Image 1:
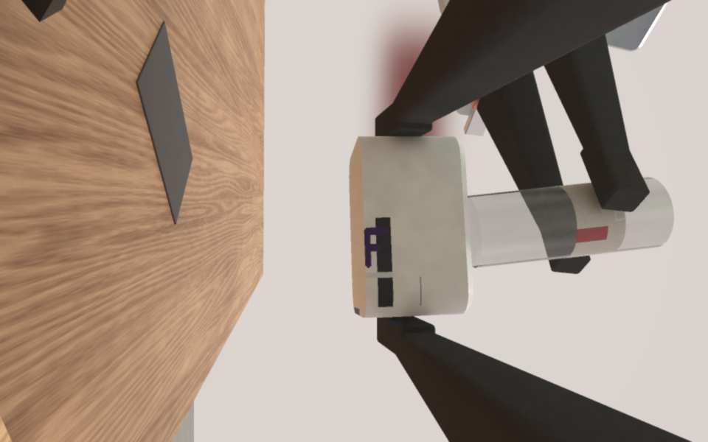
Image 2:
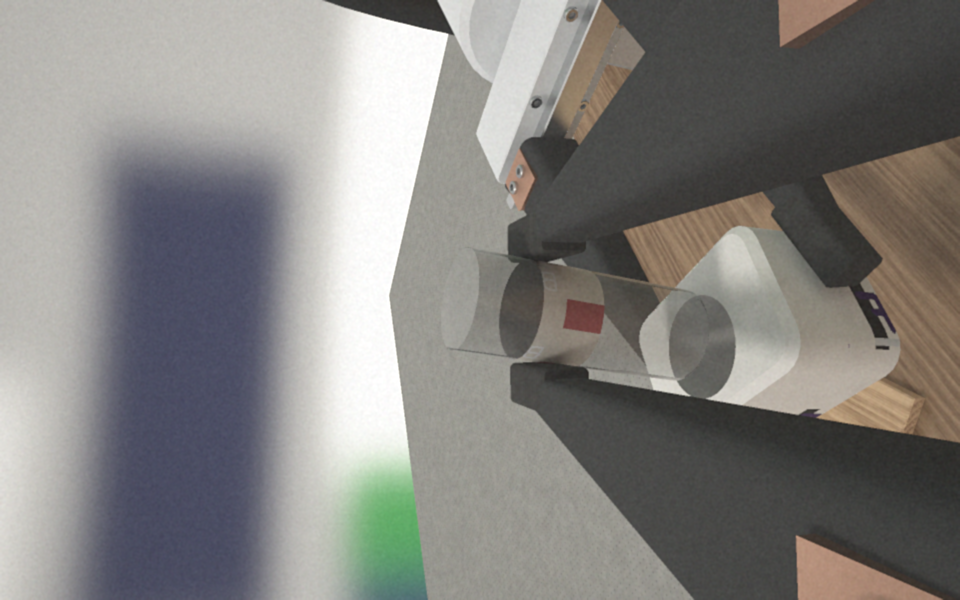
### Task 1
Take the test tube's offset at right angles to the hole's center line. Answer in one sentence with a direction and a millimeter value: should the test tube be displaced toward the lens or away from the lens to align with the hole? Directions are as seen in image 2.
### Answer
It should be displaced 1.9 mm toward the lens.
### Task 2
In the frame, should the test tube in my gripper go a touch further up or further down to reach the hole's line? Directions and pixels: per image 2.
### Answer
down
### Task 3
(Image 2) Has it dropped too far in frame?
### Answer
No
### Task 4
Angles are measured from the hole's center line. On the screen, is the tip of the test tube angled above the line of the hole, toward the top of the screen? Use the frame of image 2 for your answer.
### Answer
No
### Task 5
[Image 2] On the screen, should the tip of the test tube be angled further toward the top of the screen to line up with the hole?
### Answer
Yes
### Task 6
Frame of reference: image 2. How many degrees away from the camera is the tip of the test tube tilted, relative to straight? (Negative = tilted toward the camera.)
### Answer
2°
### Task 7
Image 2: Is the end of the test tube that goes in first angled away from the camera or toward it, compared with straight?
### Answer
away
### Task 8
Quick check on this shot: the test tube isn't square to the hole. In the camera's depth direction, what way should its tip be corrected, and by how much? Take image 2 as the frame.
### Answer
Toward the camera, 2°
